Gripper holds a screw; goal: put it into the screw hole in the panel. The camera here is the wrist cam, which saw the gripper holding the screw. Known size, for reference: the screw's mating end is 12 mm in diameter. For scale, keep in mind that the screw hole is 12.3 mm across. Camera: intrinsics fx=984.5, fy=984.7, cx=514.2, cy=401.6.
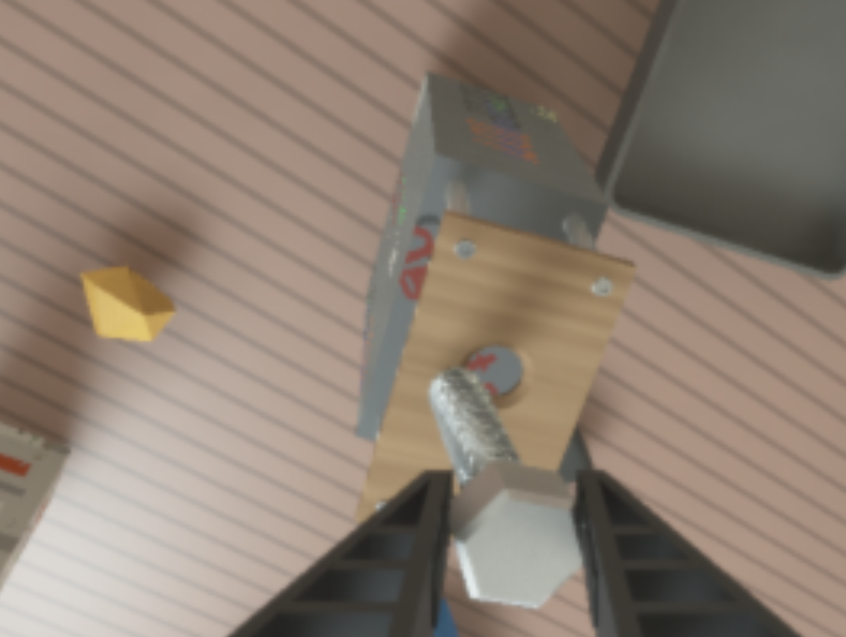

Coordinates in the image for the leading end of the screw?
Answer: (456, 392)
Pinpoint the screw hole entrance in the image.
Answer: (495, 376)
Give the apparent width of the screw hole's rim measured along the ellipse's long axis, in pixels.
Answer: 58 px
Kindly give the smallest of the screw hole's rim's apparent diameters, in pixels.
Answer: 51 px
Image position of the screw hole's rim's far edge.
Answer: (499, 402)
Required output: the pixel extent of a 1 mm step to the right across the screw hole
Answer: 4.7
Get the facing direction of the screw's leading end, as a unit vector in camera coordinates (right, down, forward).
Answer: [-0.20, -0.36, 0.91]
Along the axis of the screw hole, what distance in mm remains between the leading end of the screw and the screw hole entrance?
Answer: 1.0 mm
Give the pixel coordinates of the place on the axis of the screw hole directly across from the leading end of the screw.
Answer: (496, 378)
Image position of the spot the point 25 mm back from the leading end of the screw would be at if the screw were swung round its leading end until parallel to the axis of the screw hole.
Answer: (462, 454)
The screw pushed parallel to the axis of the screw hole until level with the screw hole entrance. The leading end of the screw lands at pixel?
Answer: (456, 390)
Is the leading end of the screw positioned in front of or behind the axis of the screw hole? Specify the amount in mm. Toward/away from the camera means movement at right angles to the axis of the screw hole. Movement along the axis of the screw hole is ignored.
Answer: Behind, 1.9 mm
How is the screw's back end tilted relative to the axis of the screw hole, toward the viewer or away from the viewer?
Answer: Toward
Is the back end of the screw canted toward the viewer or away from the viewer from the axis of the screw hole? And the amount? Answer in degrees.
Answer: Toward, 6°
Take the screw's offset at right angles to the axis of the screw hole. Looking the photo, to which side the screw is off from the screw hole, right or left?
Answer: Left
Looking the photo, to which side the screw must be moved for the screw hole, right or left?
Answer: Right
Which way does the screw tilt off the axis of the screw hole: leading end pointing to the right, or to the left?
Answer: Left
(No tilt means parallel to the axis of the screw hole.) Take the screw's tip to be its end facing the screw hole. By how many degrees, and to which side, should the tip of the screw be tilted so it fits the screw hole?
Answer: 7° to the right
